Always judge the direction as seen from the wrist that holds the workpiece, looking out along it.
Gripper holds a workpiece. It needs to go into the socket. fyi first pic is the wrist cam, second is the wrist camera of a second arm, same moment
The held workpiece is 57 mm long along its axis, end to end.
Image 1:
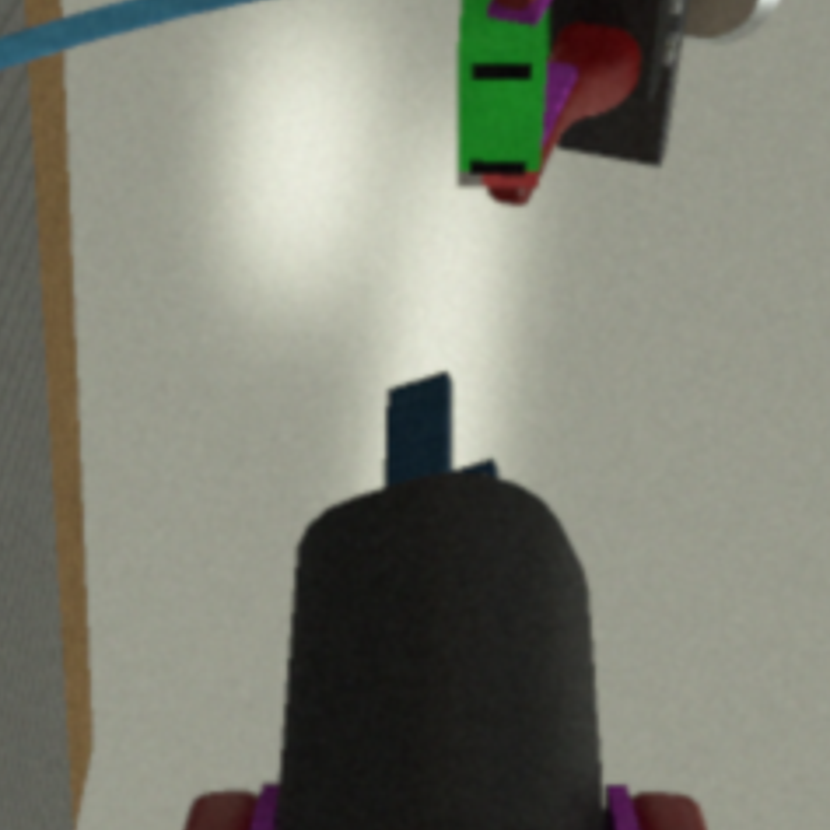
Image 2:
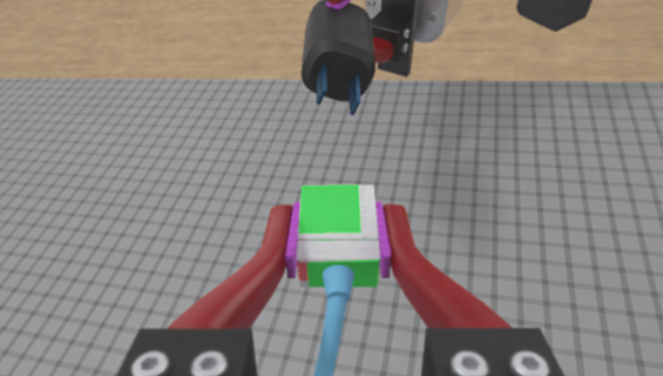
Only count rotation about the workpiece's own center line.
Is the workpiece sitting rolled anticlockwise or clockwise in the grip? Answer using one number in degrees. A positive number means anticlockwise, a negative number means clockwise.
22.0
